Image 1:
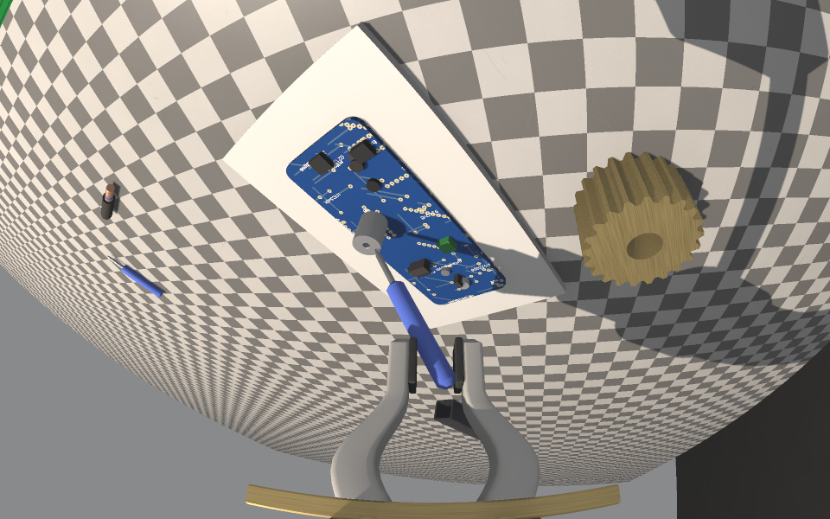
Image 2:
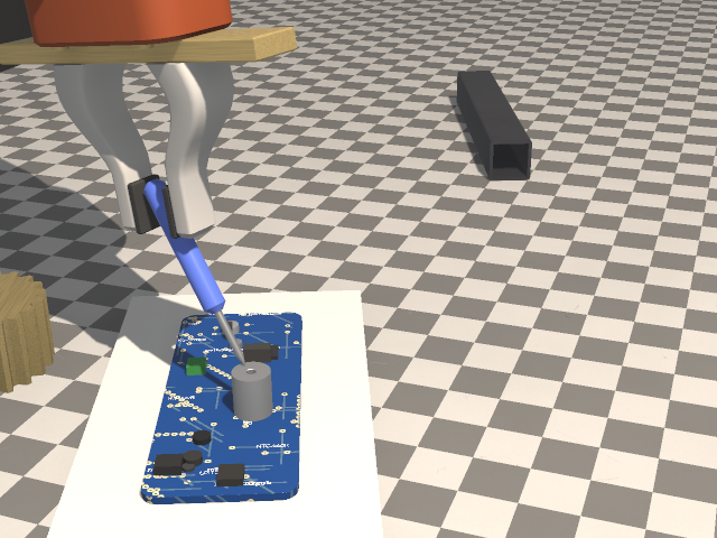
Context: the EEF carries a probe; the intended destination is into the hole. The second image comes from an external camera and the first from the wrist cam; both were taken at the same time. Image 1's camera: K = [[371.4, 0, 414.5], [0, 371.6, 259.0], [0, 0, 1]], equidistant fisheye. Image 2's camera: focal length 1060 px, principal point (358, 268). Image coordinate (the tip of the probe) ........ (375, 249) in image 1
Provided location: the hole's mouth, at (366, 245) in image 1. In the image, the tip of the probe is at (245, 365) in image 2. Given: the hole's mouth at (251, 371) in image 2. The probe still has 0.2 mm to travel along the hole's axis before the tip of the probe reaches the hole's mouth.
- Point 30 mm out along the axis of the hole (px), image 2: (245, 278)
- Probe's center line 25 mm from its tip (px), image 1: (401, 299)
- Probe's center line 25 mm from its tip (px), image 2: (206, 289)

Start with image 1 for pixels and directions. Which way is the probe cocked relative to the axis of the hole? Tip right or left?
Left
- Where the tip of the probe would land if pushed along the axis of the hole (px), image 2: (245, 366)
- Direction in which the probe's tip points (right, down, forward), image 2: [0.45, 0.89, 0.01]

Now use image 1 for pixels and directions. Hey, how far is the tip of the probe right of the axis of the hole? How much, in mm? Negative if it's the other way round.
4
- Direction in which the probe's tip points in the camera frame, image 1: [-0.43, -0.72, 0.55]

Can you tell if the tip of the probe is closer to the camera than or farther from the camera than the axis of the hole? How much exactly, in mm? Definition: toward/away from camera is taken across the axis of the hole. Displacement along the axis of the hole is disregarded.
0 mm

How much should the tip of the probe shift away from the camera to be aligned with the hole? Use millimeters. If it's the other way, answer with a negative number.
0
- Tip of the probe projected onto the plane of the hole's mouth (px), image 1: (375, 248)
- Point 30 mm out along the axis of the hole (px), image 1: (345, 311)

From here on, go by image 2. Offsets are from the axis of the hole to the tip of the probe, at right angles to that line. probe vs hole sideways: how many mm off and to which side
2 mm, left

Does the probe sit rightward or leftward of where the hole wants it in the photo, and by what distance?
Leftward, 2 mm
